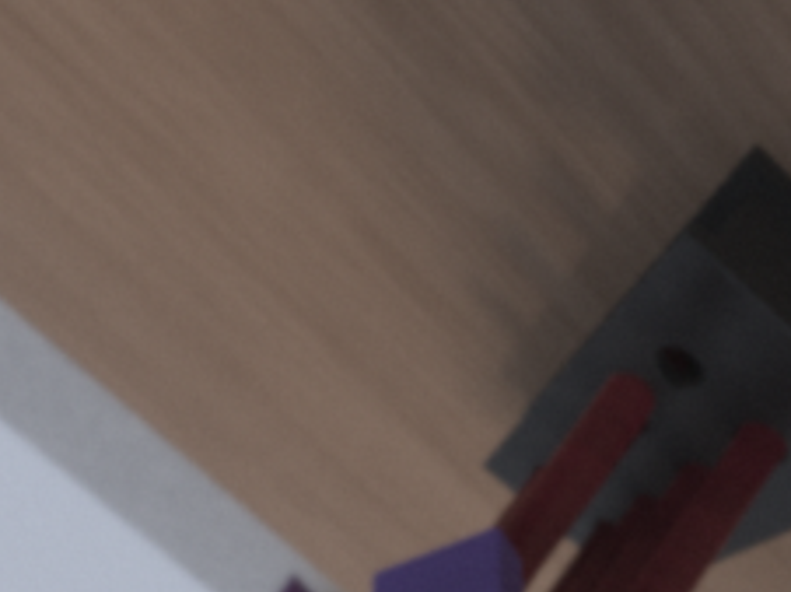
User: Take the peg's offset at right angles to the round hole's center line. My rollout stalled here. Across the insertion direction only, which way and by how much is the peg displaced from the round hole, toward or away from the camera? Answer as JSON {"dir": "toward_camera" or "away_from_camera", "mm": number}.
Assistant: {"dir": "toward_camera", "mm": 3.2}

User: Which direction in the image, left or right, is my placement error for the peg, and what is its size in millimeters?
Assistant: Left, 3.4 mm

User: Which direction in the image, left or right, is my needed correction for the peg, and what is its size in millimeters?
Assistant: Right, 3.4 mm
